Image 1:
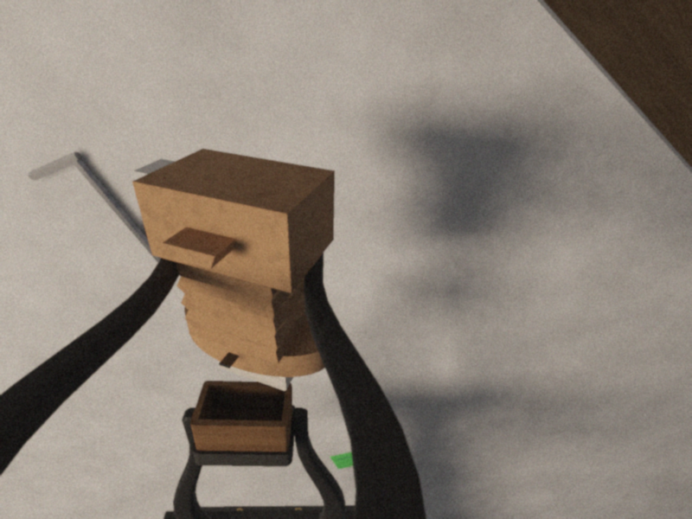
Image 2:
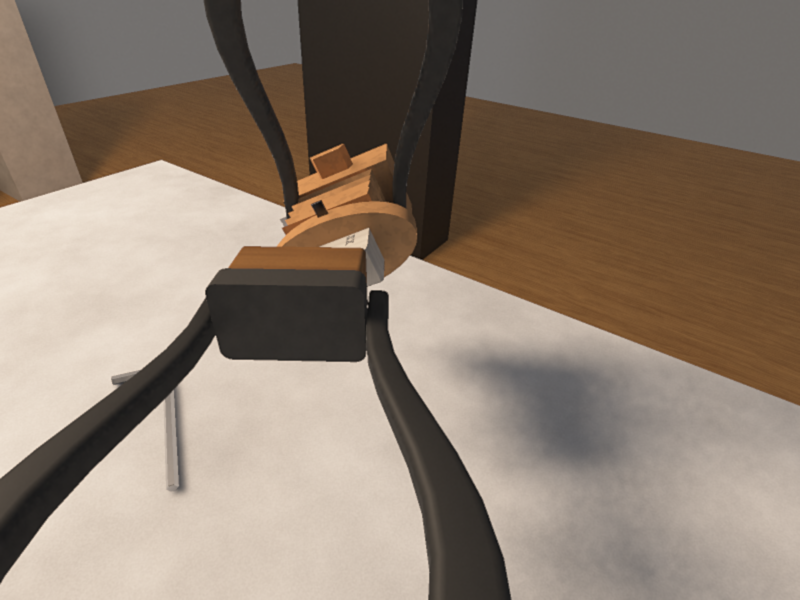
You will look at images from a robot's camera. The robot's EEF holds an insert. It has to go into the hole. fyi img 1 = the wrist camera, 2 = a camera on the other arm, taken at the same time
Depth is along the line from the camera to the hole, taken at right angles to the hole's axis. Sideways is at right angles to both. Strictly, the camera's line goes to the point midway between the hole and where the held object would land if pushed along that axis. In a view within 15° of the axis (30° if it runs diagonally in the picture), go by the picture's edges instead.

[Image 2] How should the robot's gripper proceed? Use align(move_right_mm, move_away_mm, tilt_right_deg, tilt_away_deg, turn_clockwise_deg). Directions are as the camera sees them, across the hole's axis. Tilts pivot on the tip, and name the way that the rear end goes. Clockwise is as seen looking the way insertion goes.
align(-8.5, -4.8, 2, 0, -22)
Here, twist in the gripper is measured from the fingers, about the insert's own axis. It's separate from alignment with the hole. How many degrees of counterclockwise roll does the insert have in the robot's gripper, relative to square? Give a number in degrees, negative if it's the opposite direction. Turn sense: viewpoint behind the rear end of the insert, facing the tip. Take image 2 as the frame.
-22
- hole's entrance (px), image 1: [243, 402]
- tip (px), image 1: [261, 367]
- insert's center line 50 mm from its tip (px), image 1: [248, 261]
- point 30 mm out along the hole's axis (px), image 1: [237, 347]
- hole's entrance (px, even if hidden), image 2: [306, 278]
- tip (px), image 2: [334, 279]
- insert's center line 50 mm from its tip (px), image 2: [347, 218]
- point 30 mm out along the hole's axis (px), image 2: [322, 235]
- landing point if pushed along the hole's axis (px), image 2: [329, 299]
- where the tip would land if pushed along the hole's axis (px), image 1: [262, 387]
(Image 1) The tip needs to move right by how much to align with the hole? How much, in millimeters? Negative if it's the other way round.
-7.9
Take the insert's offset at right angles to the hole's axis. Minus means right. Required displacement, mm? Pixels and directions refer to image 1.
7.9 mm
